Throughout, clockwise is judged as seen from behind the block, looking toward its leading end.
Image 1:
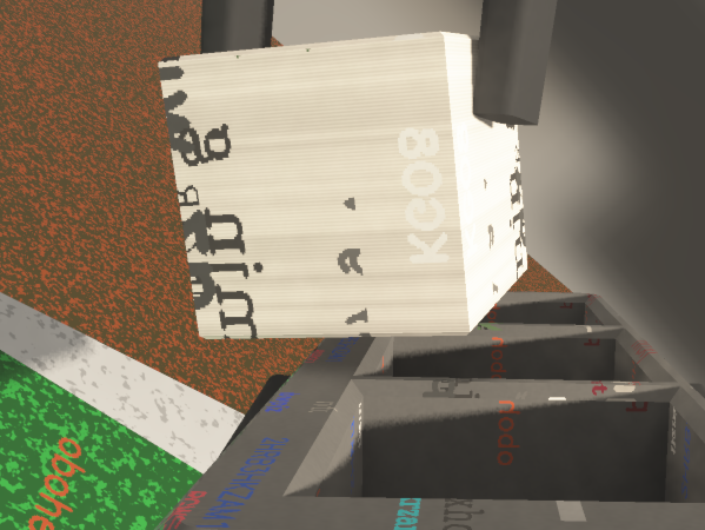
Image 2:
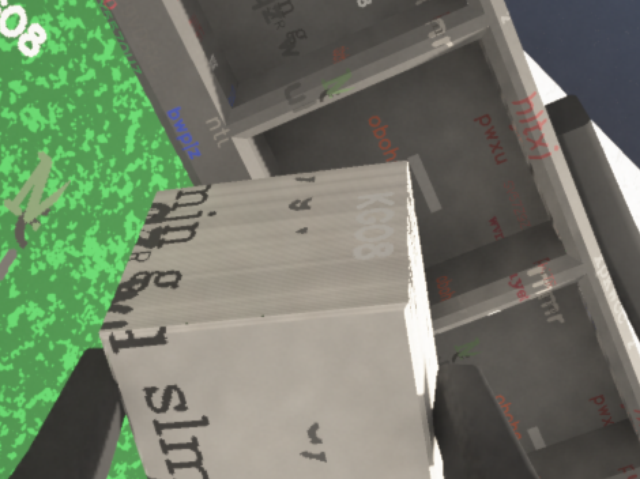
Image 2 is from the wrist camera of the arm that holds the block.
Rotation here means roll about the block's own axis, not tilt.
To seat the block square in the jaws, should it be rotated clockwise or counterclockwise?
clockwise
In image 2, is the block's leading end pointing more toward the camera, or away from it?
away
